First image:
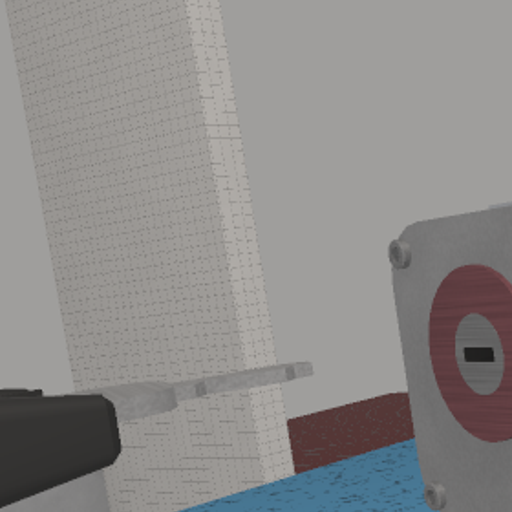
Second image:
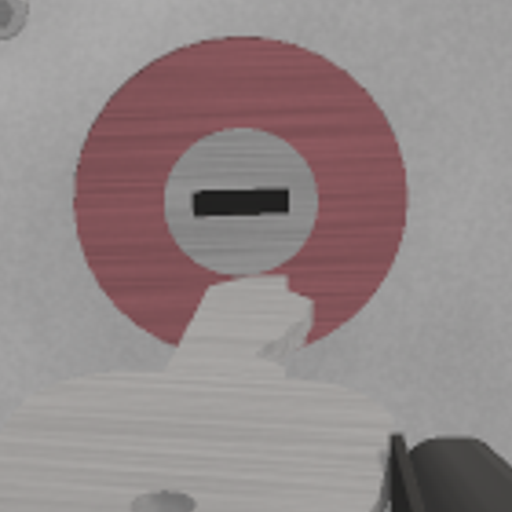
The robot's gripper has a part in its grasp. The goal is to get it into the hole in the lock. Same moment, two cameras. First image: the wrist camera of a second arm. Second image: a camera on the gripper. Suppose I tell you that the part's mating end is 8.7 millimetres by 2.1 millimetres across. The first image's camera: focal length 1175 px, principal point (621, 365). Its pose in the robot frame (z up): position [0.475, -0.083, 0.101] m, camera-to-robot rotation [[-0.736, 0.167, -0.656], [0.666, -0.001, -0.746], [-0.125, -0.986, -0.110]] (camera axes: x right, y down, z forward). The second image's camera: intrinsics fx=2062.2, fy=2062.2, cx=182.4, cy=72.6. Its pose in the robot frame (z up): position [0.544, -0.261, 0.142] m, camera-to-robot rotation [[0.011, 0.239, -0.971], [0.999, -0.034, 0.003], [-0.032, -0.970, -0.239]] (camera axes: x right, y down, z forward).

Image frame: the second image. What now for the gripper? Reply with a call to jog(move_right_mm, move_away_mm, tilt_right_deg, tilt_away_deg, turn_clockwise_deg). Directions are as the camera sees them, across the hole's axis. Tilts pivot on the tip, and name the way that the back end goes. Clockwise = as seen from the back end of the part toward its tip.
jog(-1.5, 3.0, 12, 1, -1)
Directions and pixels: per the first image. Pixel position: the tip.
(310, 368)
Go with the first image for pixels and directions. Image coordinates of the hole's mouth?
(478, 354)
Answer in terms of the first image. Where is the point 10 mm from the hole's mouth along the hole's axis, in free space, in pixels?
(431, 363)
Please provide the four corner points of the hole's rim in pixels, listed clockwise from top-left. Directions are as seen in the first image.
(463, 347), (493, 346), (495, 361), (465, 361)
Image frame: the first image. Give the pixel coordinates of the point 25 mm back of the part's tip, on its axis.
(143, 397)
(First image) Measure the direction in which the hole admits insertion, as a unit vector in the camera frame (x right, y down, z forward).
[0.74, -0.17, 0.66]
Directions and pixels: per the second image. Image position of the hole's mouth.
(240, 202)
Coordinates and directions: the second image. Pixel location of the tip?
(270, 288)
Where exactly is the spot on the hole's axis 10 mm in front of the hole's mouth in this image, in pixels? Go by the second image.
(245, 235)
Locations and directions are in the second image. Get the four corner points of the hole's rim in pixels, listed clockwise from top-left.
(192, 191), (288, 187), (289, 213), (193, 217)
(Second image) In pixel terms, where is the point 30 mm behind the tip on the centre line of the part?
(199, 447)
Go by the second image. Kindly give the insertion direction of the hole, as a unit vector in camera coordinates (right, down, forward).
[-0.01, -0.24, 0.97]
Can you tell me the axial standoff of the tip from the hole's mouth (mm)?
32.9 mm
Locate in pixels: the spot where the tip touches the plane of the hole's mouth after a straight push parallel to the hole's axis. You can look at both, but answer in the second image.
(252, 170)
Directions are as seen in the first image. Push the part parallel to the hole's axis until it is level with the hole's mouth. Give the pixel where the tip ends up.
(480, 336)
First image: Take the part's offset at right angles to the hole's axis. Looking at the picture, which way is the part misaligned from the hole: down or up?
Up
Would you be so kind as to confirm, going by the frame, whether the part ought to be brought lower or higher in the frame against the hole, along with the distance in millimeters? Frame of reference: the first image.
Lower, 3.0 mm
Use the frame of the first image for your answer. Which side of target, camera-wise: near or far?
Near.
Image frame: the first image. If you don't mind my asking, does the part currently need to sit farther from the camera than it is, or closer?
farther
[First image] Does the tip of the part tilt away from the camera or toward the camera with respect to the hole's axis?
Toward
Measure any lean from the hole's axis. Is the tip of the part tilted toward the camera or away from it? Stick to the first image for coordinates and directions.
toward
